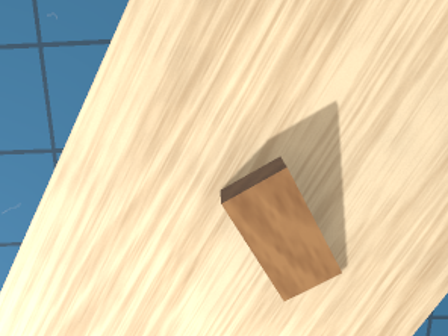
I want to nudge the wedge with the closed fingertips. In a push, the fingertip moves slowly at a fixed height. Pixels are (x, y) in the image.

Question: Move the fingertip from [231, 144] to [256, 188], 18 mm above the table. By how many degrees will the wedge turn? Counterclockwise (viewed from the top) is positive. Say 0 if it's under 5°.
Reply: 0
